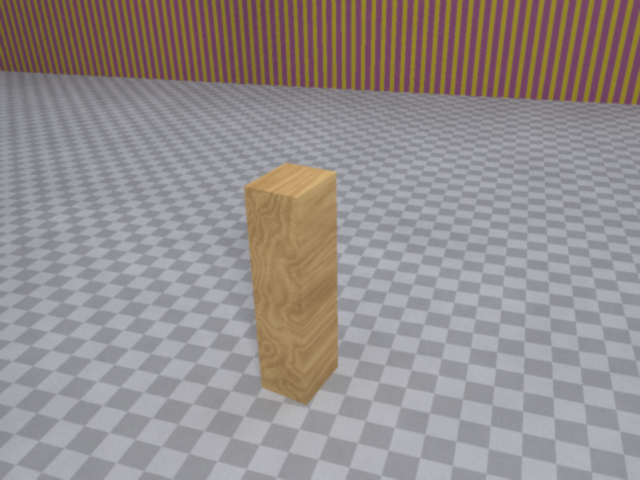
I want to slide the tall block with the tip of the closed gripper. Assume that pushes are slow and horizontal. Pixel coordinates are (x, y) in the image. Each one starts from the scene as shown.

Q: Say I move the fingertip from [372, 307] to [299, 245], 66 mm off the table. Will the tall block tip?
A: Yes.

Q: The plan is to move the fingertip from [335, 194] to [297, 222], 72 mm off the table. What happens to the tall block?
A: It starts to tip over.

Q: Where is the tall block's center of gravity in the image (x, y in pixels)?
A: [296, 287]
